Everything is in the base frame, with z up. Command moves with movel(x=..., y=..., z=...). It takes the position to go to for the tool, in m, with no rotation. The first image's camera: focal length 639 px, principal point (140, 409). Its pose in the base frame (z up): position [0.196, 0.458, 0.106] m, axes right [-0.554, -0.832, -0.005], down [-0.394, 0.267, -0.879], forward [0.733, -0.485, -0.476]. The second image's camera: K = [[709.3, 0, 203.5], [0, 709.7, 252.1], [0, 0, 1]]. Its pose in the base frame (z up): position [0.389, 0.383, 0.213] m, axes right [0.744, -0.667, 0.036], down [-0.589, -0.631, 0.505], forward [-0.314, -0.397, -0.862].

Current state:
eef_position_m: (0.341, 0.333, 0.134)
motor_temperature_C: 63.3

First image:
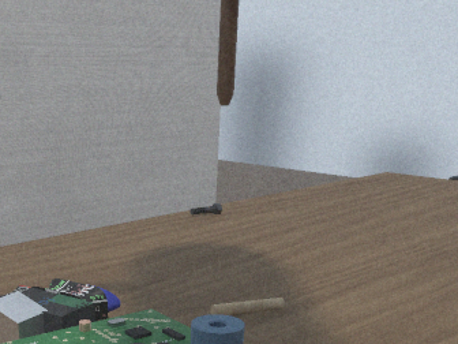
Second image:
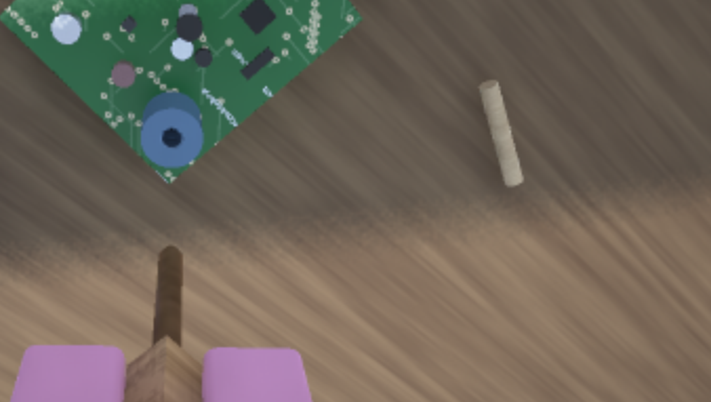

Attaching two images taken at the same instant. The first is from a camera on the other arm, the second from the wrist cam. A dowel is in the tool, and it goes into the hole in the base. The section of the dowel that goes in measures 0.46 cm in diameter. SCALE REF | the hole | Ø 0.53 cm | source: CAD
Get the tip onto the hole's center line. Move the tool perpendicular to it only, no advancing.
movel(x=0.340, y=0.332, z=0.134)
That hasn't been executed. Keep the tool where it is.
movel(x=0.341, y=0.333, z=0.134)
